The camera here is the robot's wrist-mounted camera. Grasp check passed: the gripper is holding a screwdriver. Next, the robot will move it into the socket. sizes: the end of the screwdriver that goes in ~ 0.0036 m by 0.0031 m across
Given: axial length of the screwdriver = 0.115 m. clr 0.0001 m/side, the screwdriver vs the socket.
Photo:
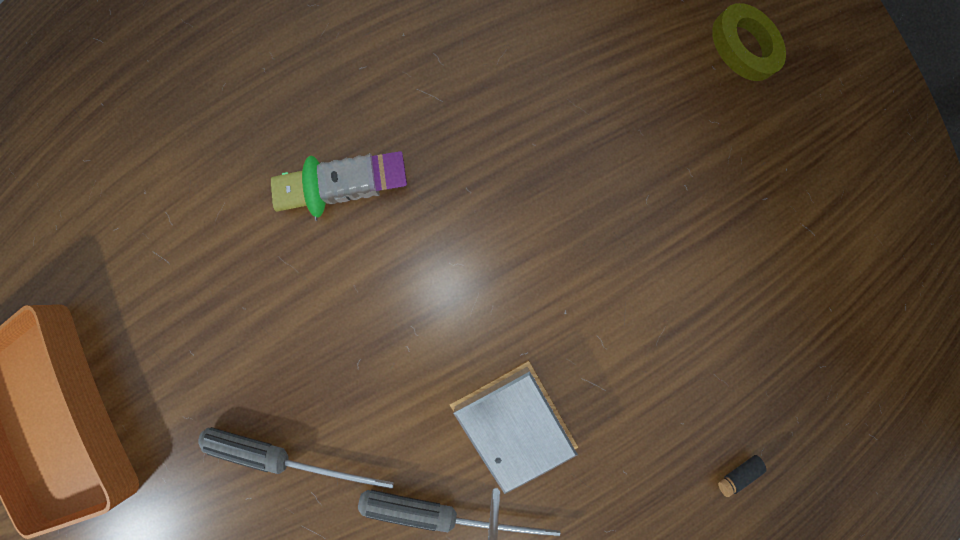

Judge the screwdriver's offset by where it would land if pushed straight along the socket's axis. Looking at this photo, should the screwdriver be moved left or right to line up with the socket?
It should be moved right.
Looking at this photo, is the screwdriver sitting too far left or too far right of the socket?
It's sitting too far left.
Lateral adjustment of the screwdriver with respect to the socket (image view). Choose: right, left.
Right
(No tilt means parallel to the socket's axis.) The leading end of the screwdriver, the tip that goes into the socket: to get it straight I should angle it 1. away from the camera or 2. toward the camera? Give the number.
1
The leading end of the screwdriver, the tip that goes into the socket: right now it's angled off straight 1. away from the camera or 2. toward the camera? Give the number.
2
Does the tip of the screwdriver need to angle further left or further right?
Further left
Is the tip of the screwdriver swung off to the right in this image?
Yes.
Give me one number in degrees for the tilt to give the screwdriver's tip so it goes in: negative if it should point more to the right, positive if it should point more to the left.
+4°
